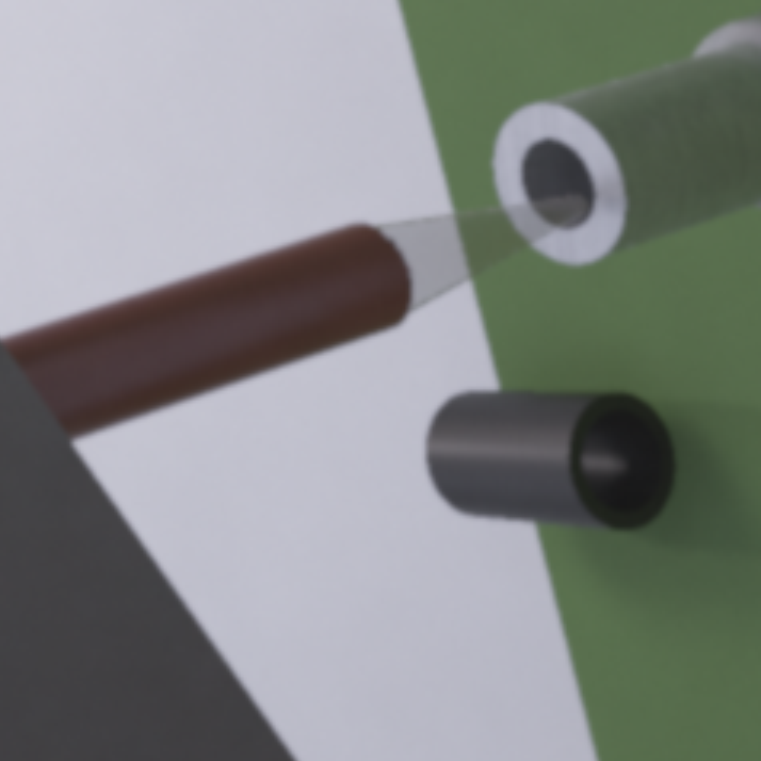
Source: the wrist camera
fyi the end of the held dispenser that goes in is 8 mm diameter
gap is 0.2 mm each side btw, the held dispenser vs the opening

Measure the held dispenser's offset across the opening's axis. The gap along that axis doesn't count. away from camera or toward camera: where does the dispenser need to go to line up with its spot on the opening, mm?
away from camera, 2.9 mm
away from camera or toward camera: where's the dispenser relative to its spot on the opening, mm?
toward camera, 2.9 mm
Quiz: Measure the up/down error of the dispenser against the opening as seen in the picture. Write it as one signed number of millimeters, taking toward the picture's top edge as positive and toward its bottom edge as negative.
-2.3 mm
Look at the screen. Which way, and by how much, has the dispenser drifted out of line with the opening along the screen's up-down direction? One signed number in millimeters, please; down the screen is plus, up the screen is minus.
+2.3 mm
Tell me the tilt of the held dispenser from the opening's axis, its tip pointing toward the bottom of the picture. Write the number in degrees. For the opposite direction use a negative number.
-0.4
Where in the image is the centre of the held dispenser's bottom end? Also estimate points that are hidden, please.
(581, 204)
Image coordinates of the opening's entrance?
(557, 184)
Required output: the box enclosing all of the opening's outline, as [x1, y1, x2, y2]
[520, 137, 595, 230]
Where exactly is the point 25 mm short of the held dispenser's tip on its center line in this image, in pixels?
(354, 281)
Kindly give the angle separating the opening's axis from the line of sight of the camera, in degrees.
46.9°
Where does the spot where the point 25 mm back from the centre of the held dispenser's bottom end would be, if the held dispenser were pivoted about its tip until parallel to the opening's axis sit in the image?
(355, 278)
